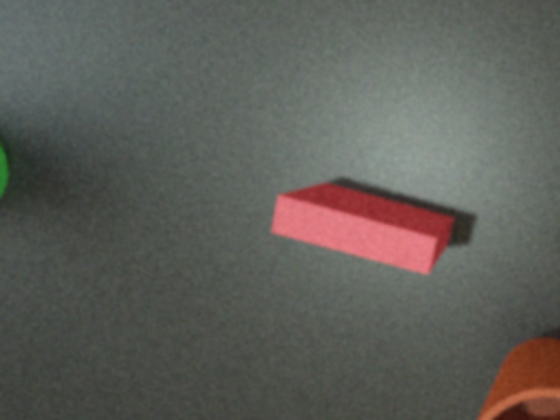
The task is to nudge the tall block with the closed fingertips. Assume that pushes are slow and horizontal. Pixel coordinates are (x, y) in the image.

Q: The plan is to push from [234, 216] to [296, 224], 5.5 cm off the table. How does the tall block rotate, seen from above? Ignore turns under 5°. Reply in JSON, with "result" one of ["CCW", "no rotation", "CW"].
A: {"result": "no rotation"}

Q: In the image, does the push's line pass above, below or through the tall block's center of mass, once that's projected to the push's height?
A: Through it

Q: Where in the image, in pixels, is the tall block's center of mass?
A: [372, 224]

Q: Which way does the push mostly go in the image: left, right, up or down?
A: right
